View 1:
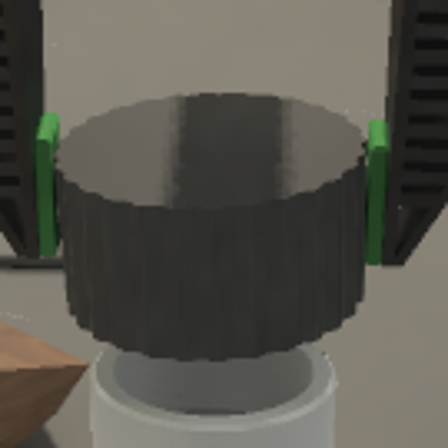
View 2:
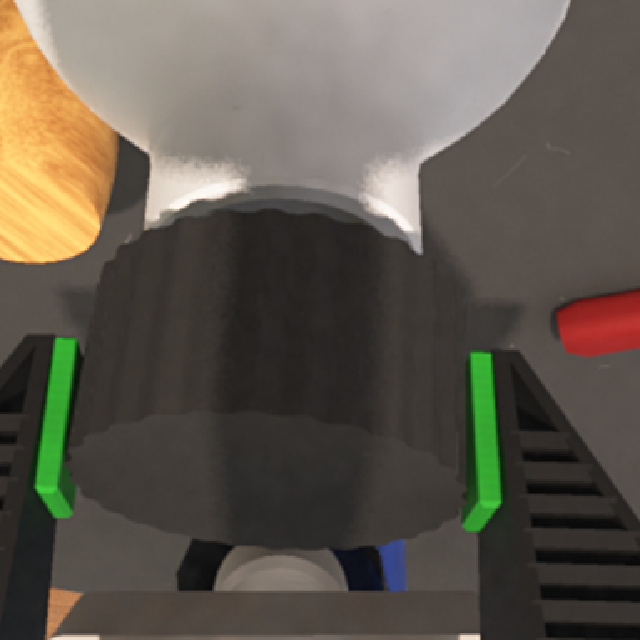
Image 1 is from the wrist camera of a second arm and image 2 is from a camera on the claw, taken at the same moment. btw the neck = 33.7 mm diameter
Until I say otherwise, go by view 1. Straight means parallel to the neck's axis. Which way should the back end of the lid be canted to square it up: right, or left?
It should be canted right.
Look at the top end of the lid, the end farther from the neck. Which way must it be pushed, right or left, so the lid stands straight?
Right
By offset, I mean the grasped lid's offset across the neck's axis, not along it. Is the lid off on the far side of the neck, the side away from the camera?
Yes
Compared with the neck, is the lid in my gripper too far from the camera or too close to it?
It's too far from the camera.
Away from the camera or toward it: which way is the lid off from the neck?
away
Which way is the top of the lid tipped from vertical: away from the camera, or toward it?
toward
